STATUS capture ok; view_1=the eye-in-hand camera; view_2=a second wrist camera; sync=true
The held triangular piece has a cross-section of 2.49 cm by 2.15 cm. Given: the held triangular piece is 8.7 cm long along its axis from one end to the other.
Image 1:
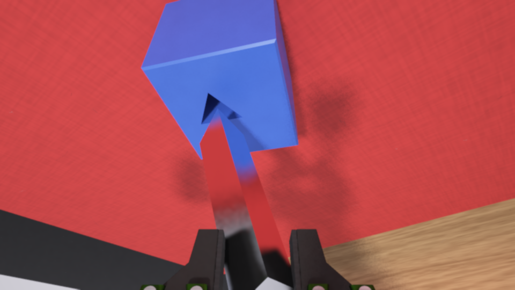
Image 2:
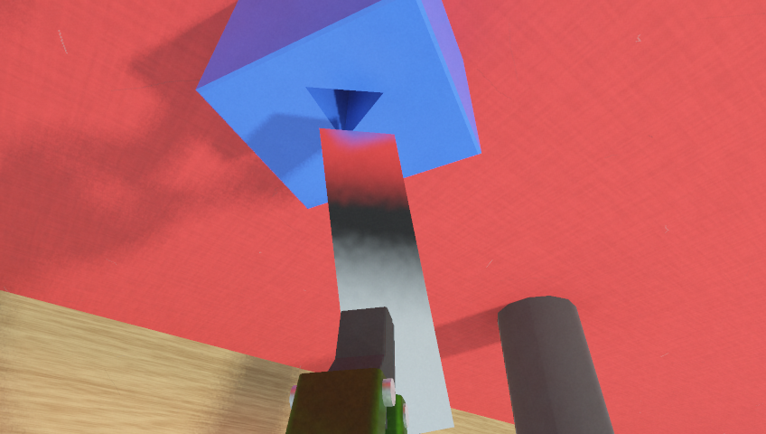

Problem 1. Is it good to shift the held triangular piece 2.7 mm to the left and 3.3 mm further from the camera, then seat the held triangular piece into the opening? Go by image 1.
No. Tilt the held triangular piece's tail end 14.0 degrees to the left and 9.2 degrees further from the camera, pivoting on its tip. Twist it 13.5 degrees anticlockwise, as seen from its tail end. Then make that move, and push it straight in.
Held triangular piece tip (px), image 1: (220, 129)
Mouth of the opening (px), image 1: (217, 112)
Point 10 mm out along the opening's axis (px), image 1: (215, 124)
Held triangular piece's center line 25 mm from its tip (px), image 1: (230, 162)
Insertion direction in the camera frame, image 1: [0.00, -0.78, 0.63]
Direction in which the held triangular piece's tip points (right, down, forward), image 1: [-0.27, -0.68, 0.69]
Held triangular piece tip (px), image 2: (352, 144)
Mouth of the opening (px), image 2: (344, 108)
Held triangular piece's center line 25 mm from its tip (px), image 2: (362, 212)
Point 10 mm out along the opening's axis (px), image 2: (342, 126)
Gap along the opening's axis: 15.9 mm
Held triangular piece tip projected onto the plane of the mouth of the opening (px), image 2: (354, 114)
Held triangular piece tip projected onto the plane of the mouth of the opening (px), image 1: (222, 108)
